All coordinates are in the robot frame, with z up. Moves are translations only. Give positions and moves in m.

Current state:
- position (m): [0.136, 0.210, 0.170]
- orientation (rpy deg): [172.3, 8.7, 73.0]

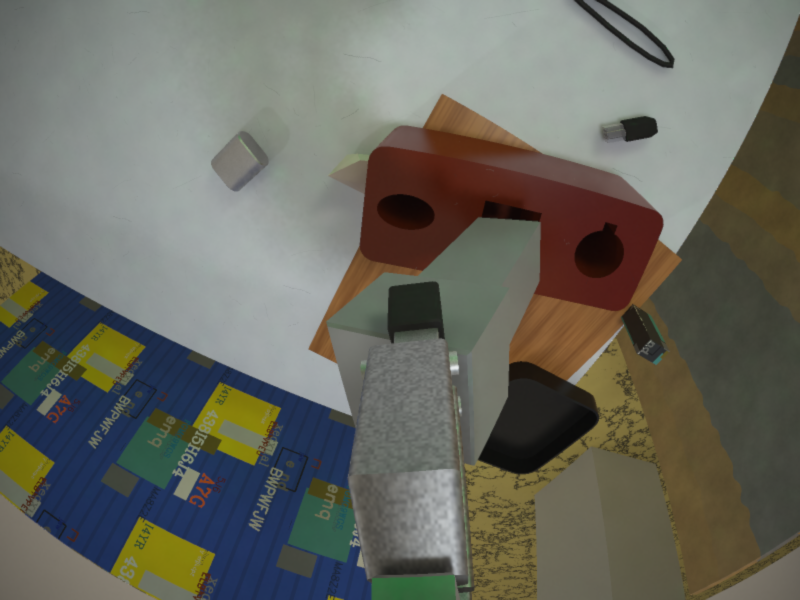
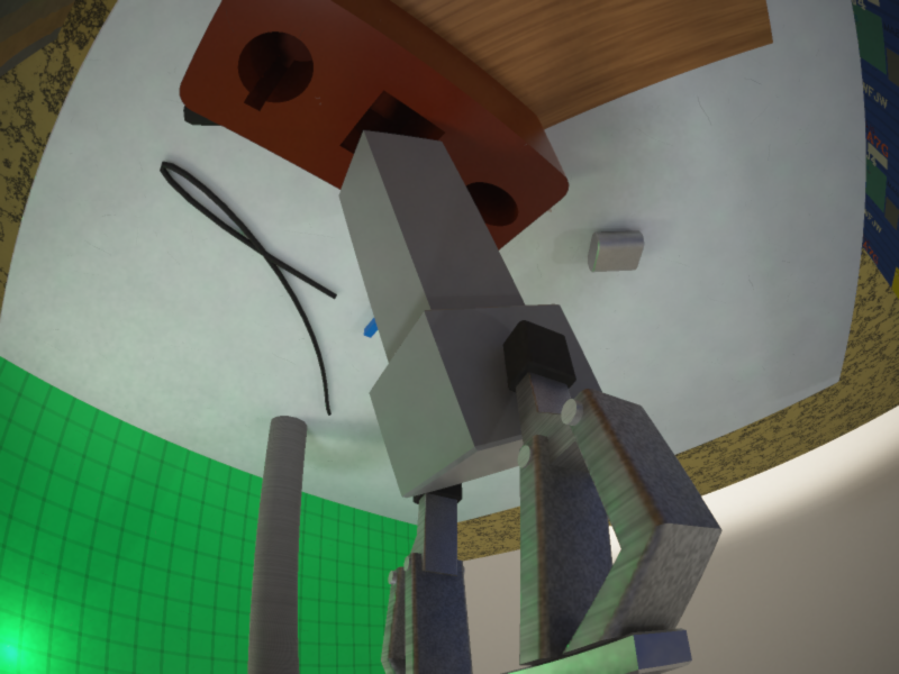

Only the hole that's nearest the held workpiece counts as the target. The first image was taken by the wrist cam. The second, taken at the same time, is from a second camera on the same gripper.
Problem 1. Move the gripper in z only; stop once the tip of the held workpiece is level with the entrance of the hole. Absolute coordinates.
[0.136, 0.210, 0.146]
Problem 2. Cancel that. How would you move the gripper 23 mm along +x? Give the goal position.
[0.159, 0.210, 0.170]
